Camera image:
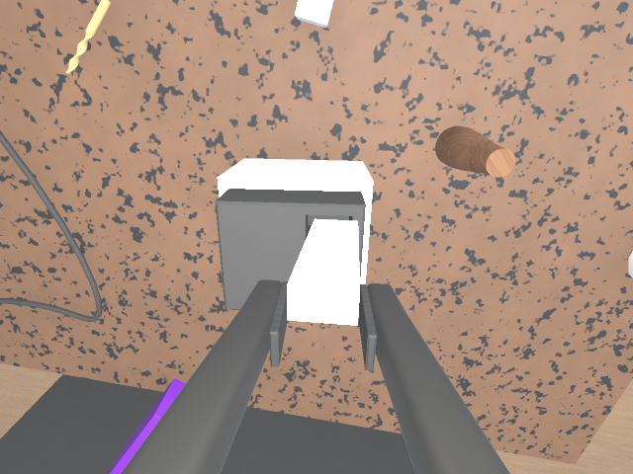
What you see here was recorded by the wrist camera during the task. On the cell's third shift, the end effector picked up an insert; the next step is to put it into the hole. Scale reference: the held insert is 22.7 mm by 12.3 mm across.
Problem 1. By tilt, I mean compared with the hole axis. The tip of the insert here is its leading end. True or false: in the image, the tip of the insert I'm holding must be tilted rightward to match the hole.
False
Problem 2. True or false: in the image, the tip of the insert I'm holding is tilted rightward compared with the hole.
True
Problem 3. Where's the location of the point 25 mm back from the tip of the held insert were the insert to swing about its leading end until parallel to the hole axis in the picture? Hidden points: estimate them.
(336, 249)
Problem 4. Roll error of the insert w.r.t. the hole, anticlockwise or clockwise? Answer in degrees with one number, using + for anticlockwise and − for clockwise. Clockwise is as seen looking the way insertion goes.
0
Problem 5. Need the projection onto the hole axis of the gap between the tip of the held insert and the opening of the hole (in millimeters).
9.7 mm
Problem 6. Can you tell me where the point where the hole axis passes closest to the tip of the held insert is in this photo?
(328, 235)
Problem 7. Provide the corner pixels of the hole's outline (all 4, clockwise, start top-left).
(305, 214), (352, 216), (351, 242), (305, 241)
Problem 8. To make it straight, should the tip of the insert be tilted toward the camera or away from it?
The tip should be tilted 3° toward the camera.
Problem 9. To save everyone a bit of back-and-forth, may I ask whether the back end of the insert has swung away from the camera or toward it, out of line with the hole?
Toward
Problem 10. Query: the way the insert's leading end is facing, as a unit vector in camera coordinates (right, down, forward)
[0.10, -0.31, 0.94]
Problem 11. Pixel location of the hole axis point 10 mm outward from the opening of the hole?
(328, 235)
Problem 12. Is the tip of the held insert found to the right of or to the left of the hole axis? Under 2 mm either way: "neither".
Right
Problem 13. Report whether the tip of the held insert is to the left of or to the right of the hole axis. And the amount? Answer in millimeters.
Right, 3.8 mm
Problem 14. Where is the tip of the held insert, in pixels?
(335, 230)
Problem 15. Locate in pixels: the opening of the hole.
(328, 228)
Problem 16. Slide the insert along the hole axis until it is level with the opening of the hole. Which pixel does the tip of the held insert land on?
(335, 224)
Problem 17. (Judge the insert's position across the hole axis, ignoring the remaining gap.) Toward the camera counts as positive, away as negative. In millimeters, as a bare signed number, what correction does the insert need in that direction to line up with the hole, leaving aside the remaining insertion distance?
-2.4
